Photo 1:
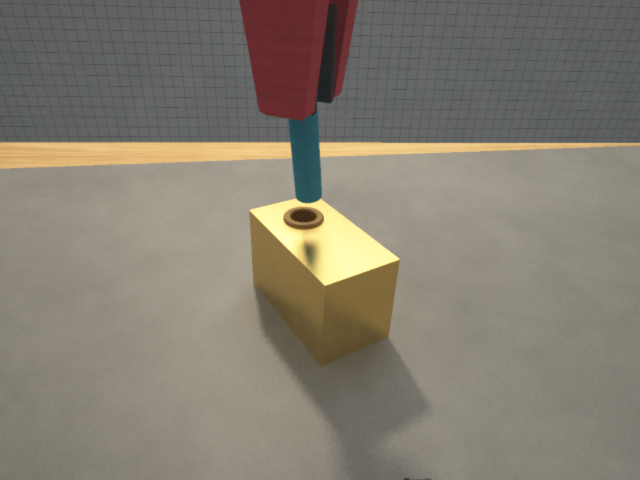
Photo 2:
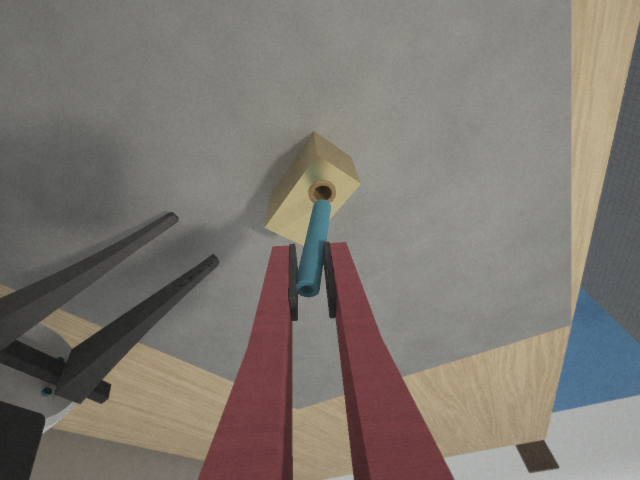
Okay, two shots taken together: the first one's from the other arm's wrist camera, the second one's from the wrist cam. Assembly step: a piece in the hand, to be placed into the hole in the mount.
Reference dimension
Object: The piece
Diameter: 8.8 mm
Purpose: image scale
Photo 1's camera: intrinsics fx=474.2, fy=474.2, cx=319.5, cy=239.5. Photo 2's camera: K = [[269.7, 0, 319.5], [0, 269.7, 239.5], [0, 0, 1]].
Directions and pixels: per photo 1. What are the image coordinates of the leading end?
[308, 195]

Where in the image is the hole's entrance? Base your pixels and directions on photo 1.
[303, 215]

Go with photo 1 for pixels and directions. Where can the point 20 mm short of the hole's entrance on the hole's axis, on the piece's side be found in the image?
[304, 161]

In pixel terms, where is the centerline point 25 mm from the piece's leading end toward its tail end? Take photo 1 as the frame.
[303, 127]

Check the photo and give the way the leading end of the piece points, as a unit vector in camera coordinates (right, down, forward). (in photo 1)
[0.05, 0.75, 0.65]

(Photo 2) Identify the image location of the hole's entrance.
[322, 194]

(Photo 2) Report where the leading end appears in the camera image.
[322, 207]

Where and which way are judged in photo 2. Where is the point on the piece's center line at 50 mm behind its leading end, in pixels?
[307, 286]

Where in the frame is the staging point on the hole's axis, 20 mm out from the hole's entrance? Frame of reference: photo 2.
[325, 217]

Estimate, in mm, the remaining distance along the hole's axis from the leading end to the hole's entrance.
8 mm

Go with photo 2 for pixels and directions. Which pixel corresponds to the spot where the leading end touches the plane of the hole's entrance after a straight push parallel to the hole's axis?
[320, 197]

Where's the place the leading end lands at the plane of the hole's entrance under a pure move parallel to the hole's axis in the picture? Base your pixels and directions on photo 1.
[308, 217]

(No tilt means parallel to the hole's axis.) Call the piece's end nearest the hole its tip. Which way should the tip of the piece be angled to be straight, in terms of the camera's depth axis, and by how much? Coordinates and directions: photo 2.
Toward the camera, 2°

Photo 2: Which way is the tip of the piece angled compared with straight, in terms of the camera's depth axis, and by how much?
Away from the camera, 2°

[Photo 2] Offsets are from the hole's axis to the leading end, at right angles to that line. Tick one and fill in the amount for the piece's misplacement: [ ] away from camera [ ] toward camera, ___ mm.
Away from camera, 2 mm

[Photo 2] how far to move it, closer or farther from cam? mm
closer, 2 mm

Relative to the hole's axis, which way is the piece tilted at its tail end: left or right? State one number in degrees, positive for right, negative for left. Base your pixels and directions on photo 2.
-10

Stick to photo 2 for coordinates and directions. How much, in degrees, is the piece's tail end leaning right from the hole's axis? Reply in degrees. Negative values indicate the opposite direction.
-10

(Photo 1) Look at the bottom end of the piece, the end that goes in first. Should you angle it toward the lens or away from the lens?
toward

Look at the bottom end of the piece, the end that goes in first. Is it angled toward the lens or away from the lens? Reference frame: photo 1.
away

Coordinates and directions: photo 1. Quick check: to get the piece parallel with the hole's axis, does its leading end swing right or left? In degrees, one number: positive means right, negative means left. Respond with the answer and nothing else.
-5

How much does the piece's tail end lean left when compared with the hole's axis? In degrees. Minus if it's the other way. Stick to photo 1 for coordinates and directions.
5
